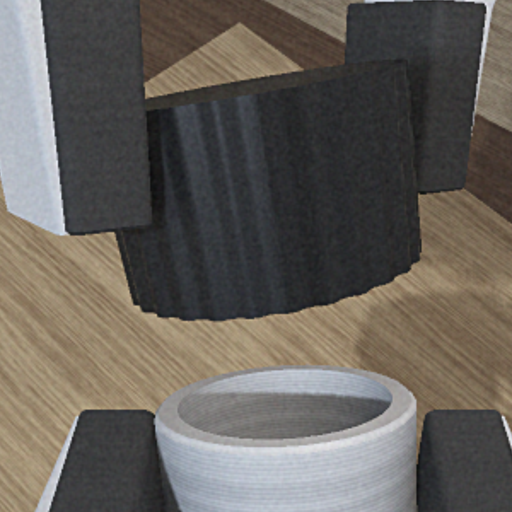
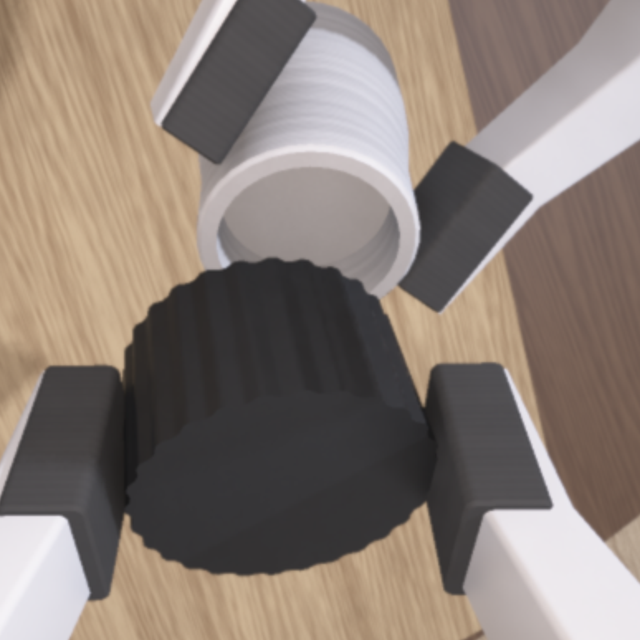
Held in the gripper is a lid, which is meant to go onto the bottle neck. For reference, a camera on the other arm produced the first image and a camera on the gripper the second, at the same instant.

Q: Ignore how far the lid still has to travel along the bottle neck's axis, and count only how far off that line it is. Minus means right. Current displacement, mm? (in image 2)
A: 8.4 mm
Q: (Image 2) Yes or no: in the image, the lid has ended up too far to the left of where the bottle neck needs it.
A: Yes
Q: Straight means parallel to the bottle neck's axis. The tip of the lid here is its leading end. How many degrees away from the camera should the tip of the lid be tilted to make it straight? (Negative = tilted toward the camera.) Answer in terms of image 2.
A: -1.6°
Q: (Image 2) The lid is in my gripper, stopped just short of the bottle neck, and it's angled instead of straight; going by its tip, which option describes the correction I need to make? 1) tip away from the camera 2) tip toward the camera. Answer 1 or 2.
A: 2
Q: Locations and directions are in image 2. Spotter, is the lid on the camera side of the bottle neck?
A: No
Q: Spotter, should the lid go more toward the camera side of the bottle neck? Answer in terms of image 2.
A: Yes
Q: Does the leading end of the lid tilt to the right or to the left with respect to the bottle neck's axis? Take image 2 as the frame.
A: Left
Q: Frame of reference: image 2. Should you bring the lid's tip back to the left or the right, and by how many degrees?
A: The right, 8.5°
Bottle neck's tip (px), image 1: (284, 399)
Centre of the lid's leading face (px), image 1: (275, 268)
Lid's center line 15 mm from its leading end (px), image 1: (259, 170)
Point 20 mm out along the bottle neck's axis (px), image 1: (276, 263)
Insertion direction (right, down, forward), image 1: [0.05, 0.93, 0.35]
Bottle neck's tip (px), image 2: (308, 246)
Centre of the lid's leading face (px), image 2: (261, 365)
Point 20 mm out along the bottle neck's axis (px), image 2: (312, 328)
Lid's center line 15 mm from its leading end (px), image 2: (274, 434)
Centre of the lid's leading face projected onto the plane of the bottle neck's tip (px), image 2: (262, 297)
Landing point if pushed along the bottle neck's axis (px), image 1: (281, 372)
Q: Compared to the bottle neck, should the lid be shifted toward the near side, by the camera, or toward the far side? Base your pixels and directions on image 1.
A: Toward the near side, 14.4 mm.
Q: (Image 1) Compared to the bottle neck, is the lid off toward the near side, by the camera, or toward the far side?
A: Toward the far side, 14.4 mm.
